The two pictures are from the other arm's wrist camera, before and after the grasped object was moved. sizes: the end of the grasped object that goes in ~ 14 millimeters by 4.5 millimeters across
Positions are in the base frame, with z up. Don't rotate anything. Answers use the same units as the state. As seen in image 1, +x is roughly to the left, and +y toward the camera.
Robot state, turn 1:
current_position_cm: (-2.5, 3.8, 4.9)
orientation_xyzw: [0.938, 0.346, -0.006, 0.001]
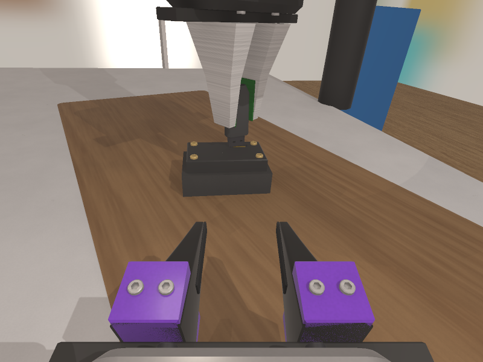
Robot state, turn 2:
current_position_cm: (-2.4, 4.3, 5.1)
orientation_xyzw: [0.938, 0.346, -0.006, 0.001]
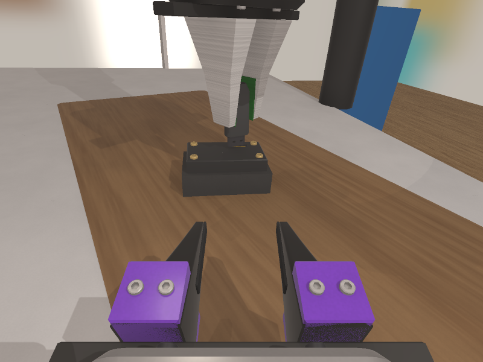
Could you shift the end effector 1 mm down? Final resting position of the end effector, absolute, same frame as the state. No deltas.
(-2.4, 4.3, 5.0)

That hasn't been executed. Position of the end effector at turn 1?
(-2.5, 3.8, 4.9)
